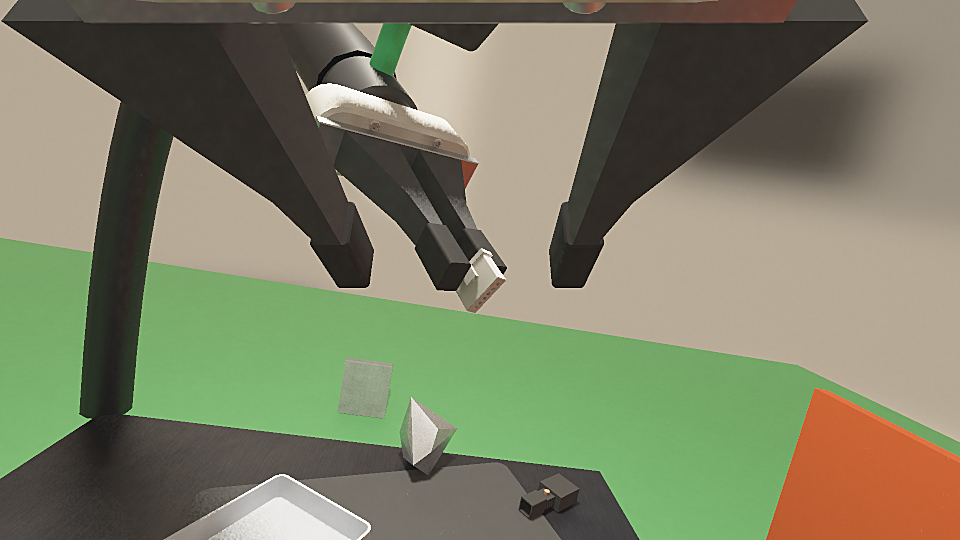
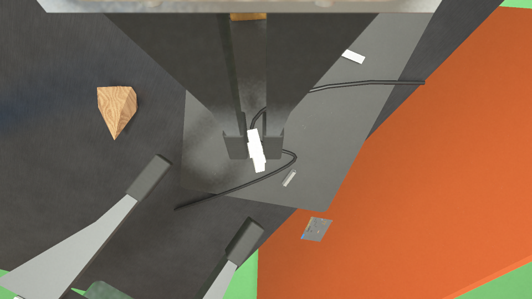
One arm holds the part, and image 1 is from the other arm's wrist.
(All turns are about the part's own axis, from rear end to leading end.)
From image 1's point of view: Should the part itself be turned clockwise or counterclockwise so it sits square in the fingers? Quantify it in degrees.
Counterclockwise, 14°
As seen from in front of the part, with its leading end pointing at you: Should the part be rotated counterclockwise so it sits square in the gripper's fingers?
Yes
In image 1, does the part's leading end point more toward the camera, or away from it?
Toward
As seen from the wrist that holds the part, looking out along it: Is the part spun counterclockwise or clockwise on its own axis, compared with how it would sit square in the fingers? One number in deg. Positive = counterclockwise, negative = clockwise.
14
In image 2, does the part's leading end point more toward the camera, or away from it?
Away
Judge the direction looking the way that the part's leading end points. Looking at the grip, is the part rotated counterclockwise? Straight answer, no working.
Yes
